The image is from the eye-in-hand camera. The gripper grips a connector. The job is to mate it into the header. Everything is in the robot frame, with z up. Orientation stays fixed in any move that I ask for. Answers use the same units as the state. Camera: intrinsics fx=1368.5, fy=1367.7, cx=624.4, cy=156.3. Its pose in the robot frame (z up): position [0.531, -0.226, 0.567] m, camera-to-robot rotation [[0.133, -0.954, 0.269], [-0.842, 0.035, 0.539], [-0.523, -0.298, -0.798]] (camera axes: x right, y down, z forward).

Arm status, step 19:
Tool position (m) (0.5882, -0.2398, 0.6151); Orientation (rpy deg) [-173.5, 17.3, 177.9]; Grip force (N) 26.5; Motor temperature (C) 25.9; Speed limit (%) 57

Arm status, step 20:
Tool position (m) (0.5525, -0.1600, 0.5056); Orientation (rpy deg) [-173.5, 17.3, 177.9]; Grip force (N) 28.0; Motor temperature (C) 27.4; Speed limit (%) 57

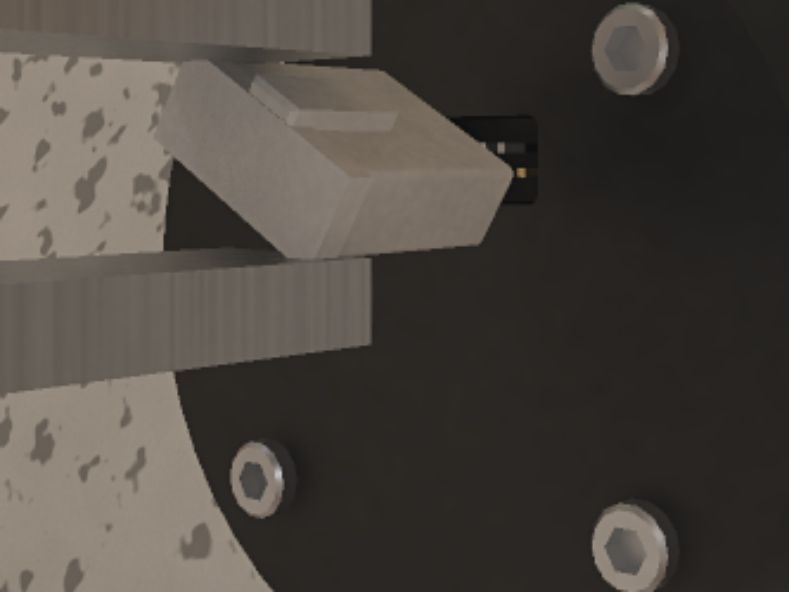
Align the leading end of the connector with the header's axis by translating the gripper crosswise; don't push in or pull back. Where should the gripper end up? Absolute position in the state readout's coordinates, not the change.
(0.5523, -0.1549, 0.5055)
